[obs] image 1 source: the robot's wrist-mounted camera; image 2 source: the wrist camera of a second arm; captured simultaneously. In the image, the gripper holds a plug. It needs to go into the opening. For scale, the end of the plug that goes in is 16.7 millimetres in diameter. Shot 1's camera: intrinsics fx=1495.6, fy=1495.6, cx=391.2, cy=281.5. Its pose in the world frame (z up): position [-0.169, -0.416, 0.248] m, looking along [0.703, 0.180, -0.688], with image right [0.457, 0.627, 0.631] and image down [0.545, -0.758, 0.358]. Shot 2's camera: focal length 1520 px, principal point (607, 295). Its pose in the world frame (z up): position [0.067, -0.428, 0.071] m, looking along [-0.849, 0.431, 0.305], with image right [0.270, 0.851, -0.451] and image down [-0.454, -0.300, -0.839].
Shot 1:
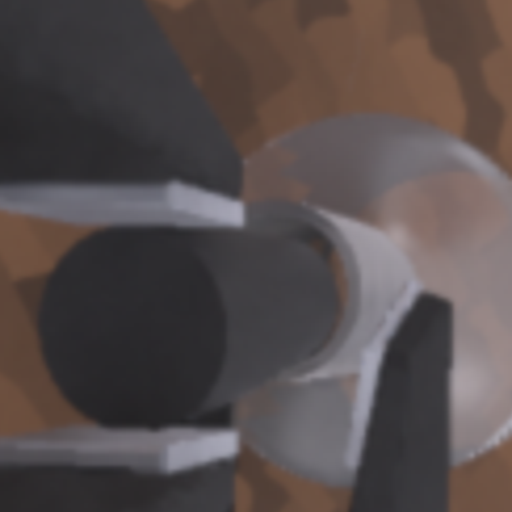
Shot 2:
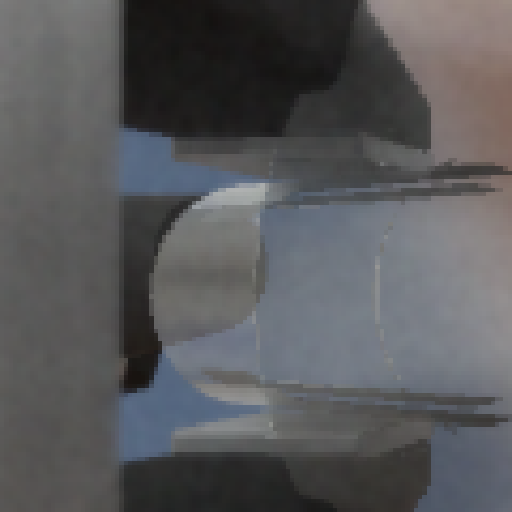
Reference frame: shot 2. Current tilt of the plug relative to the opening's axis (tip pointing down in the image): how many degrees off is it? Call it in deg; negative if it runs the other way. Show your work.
Tip at (212, 263)
10 mm back along its center line: (149, 272)
If it were straight, that would be at (161, 264)
The difference has a component of 7.4 px down in the image
At about 10.09 px/mm, that's 7.4 / 10.09 = 0.7 mm
Its rear end leans asin(0.7 / 10) = 4° that way, so its tip points up in the image
=> -4
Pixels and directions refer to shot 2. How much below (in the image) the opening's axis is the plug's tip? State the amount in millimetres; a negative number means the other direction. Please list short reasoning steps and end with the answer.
Tip at (212, 263), opening at (251, 295)
Gap along the axis ≈ 6.9 mm
Pushed straight in, it lands at (250, 261)
Its miss has a component of 33.4 px up in the image
Scale that way ≈ 10.94 px/mm
Offset = 33.4 / 10.94 = 3.1 mm
=> -3.1
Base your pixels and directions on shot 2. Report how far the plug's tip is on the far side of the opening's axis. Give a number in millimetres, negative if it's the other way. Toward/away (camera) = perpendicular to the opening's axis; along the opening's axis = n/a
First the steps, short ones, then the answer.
Shot 2: tip at (212, 263), opening at (251, 295)
Shot 1: tip at (279, 299), opening at (272, 290)
Let g be the gap along the axis, d the offset away from shot 2's camera, and s the offset downward in shot 2
s ≈ -3.1 mm
In shot 2 it looks 3.6 mm out along the axis: 0.51 g - 0.86 d - 0.02 s = 3.6
In shot 1 it looks 0.8 mm across the axis (down is positive): -0.97 d - 0.24 s = 0.8
Solving: g = 6.8 mm, d = -0.1 mm
=> -0.1
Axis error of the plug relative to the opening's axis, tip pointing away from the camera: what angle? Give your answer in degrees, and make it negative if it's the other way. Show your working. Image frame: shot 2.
Tip at (212, 263)
10 mm back along its center line: (149, 272)
If it were straight, that would be at (161, 264)
The difference has a component of 12.5 px toward the camera
At about 9.36 px/mm, that's 12.5 / 9.36 = 1.3 mm
Its rear end leans asin(1.3 / 10) = 7° that way, so its tip points away from the camera
=> 7
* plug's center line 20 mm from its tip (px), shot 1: (195, 316)
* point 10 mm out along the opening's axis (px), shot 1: (244, 287)
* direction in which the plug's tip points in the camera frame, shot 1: [0.31, -0.07, 0.95]
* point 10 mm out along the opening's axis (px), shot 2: (197, 295)
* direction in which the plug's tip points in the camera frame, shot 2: [0.78, -0.08, -0.62]
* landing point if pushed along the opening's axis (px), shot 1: (297, 301)
